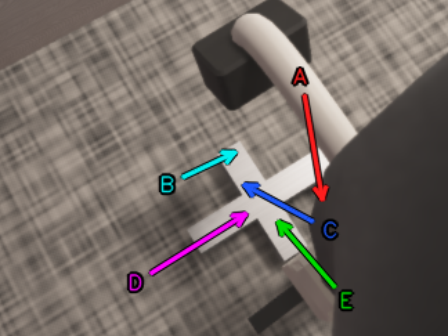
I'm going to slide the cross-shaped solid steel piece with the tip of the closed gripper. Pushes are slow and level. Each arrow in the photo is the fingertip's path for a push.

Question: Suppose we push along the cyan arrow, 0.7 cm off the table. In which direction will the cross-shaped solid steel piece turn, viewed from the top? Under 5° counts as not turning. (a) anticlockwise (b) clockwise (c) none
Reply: b

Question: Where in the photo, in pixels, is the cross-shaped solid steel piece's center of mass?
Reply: (260, 202)

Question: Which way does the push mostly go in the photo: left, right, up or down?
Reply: right
